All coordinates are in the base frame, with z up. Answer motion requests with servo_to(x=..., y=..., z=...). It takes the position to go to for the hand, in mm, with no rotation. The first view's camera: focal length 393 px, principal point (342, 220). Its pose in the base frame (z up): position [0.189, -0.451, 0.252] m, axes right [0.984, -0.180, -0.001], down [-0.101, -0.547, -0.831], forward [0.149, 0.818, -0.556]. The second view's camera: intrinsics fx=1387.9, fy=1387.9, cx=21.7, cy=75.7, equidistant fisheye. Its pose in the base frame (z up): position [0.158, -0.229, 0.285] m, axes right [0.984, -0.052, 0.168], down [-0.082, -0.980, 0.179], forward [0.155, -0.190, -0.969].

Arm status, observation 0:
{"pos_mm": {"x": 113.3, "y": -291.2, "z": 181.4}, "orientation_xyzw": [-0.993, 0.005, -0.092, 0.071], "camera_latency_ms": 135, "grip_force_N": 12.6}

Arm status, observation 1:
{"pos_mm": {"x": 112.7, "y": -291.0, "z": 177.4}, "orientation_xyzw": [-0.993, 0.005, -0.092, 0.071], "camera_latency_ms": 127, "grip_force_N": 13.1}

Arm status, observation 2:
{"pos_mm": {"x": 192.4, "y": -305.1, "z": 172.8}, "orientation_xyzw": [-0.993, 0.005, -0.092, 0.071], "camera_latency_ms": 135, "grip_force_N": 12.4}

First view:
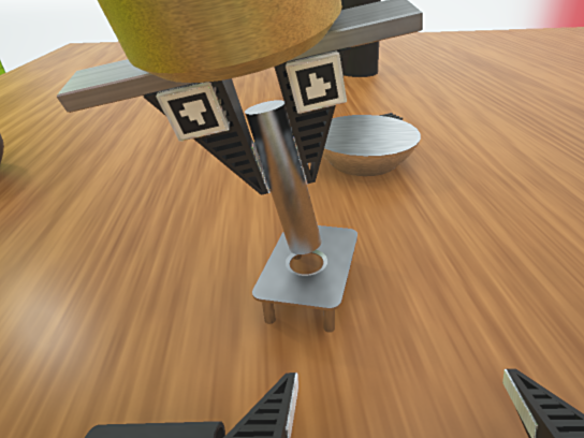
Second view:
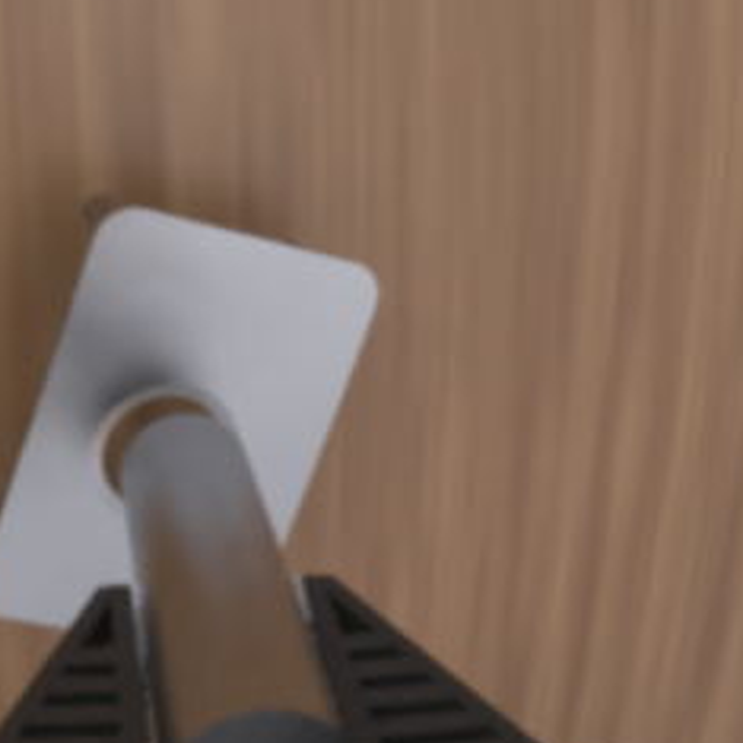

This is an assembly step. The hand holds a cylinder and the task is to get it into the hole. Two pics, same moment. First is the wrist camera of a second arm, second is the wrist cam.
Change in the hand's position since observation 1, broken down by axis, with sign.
{"x": 79.7, "y": -14.1, "z": -4.6}

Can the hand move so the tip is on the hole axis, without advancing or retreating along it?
servo_to(x=192.3, y=-307.0, z=172.8)

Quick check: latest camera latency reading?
135 ms
